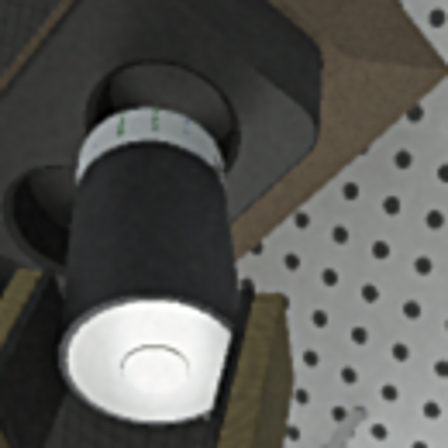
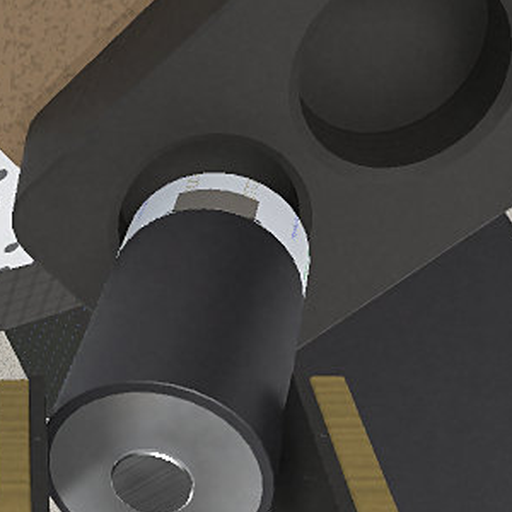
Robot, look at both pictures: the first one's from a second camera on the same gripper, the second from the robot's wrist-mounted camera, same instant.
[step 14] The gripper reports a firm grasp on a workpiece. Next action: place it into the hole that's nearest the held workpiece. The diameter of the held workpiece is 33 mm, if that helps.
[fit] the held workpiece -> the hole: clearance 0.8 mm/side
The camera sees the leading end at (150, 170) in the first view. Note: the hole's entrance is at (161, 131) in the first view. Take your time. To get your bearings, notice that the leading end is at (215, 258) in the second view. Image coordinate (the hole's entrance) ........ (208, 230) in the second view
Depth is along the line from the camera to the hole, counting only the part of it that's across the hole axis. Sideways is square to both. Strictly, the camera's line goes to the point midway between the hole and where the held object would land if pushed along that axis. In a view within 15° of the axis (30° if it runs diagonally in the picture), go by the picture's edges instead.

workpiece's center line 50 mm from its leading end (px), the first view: (153, 322)
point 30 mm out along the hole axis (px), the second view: (218, 317)
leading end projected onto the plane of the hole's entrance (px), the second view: (210, 221)
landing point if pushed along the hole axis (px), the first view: (161, 138)

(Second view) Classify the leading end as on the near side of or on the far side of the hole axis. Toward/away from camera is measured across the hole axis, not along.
near side

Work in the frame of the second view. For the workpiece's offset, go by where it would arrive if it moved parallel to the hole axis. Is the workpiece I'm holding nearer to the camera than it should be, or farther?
It's nearer than it should be.

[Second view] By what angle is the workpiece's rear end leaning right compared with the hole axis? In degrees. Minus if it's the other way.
-11

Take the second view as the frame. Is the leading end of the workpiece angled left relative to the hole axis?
no

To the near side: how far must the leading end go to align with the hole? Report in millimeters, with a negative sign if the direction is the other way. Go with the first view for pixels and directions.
1.9

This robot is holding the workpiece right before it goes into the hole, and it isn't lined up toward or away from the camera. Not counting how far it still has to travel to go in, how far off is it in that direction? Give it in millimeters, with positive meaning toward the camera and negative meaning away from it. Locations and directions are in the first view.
-1.9 mm
